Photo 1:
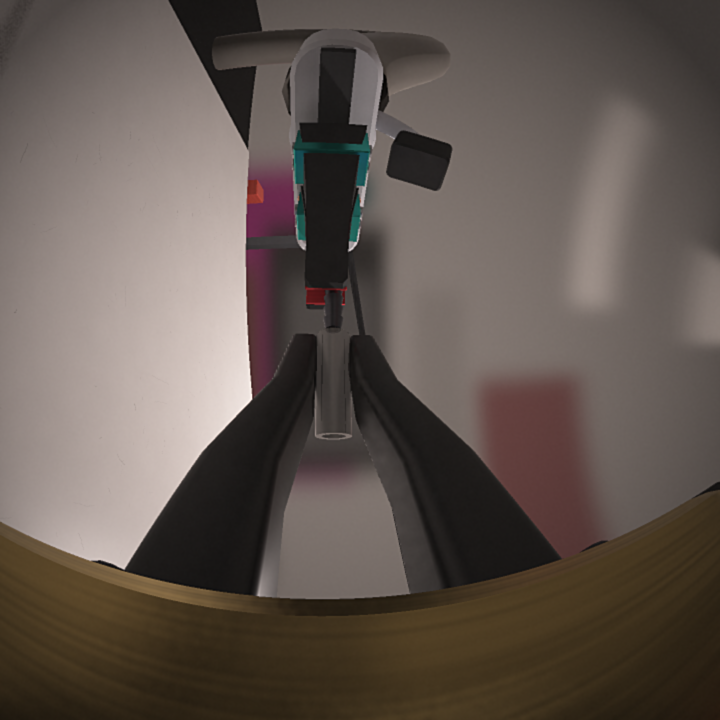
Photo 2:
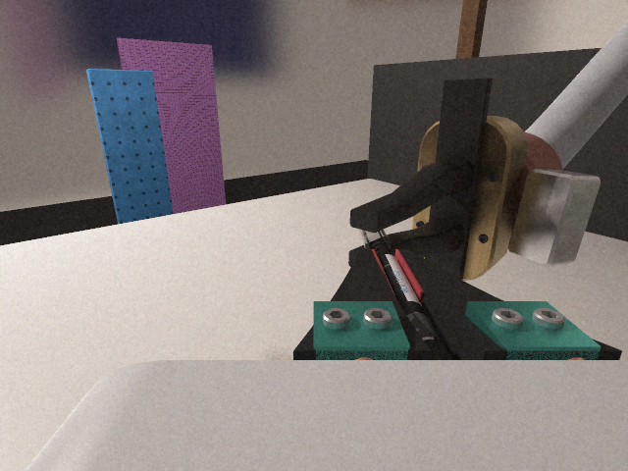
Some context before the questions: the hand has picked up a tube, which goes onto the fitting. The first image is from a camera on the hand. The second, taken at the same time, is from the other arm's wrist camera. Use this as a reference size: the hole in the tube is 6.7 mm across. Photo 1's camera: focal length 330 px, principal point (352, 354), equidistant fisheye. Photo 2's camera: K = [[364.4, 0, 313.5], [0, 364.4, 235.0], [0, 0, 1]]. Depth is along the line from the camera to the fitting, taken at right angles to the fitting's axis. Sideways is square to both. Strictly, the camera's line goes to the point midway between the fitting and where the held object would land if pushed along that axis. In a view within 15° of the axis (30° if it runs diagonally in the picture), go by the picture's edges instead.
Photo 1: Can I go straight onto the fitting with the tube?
Yes. It's lined up and straight, so push it straight on.
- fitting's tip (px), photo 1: (333, 329)
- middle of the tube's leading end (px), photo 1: (333, 335)
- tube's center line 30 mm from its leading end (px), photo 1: (333, 433)
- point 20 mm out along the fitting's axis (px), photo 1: (332, 391)
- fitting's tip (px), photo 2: (378, 247)
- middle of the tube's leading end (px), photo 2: (377, 245)
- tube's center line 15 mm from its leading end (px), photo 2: (371, 232)
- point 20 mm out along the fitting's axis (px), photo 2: (370, 230)
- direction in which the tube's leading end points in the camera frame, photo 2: [0.00, 0.33, -0.94]
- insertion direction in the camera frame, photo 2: [0.00, 0.33, -0.94]
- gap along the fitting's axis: 0.19 cm
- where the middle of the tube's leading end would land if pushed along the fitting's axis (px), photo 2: (378, 247)
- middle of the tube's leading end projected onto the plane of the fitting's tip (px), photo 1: (333, 329)
